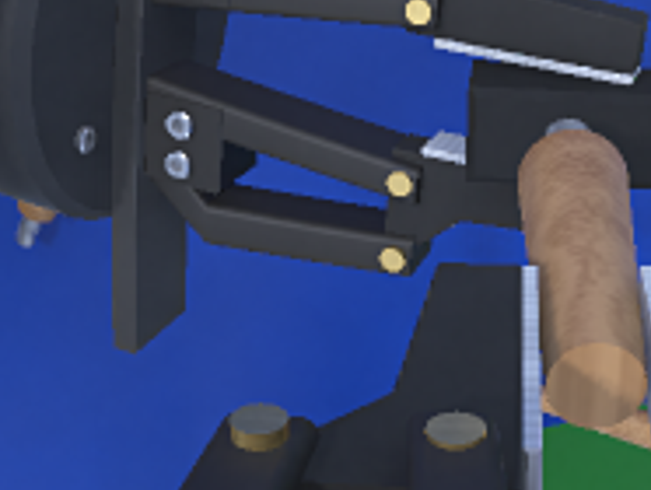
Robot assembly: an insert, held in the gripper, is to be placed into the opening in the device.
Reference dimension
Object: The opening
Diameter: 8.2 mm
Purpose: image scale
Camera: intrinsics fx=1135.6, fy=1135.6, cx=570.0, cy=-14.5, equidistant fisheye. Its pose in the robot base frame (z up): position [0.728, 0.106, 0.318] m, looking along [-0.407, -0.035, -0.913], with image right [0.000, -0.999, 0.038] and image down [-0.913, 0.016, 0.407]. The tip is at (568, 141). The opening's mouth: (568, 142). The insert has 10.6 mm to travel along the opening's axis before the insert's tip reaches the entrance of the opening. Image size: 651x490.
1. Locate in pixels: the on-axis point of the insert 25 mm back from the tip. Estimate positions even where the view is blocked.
(575, 202)

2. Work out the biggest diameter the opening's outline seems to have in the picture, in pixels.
50

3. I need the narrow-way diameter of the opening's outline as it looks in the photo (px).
47

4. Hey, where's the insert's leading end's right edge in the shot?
(592, 139)

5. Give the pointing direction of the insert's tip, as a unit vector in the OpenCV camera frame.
[-0.04, -0.19, 0.98]

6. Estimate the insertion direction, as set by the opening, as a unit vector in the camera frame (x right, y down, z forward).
[-0.04, -0.19, 0.98]

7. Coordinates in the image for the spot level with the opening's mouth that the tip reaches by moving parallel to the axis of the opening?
(565, 120)

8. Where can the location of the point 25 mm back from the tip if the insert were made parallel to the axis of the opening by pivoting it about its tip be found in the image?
(574, 202)

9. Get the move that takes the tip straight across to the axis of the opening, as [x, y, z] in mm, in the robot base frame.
[-3.6, -0.4, 0.8]

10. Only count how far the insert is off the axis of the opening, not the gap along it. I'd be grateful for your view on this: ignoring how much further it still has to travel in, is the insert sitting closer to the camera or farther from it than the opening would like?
closer

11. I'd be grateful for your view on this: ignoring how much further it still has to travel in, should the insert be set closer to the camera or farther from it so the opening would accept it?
farther

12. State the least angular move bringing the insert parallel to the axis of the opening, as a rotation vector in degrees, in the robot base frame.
[0, 0, 0]

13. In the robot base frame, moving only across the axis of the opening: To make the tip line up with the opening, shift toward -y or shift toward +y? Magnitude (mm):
0.4 mm -y

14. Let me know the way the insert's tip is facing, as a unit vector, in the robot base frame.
[-0.23, 0.00, -0.97]

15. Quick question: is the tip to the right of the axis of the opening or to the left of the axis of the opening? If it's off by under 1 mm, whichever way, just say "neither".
neither
